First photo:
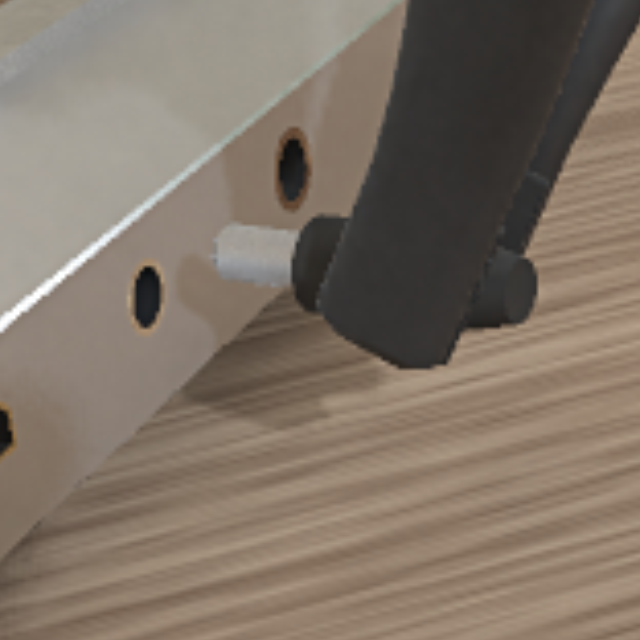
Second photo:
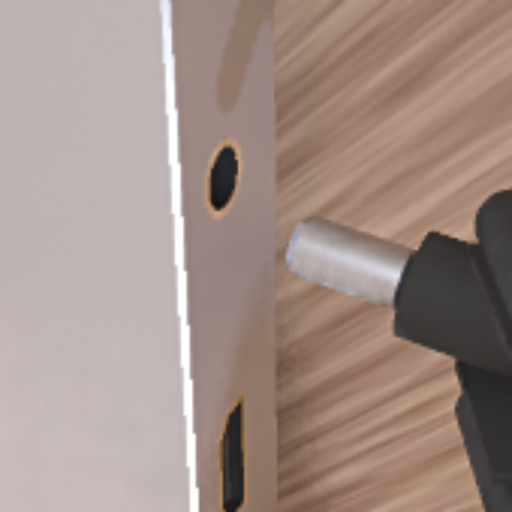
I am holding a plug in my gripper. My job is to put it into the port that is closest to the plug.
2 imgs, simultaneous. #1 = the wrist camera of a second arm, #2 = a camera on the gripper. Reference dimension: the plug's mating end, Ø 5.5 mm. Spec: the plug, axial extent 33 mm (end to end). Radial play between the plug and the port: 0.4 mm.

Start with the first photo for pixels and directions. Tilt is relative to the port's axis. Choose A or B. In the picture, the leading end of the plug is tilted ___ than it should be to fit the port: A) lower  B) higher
B

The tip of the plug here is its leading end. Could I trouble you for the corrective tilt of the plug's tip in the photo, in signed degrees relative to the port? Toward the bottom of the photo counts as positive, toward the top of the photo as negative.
+3°

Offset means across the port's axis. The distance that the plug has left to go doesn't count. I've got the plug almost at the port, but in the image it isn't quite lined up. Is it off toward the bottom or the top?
top

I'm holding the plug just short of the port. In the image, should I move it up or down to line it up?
down

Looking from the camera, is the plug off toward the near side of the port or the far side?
Near side

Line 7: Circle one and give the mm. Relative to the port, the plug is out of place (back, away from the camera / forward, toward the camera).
Forward, toward the camera, 4.0 mm

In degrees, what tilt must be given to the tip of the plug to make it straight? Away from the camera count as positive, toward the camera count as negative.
-8°

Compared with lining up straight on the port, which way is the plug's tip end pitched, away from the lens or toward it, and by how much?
Away from the lens, 8°
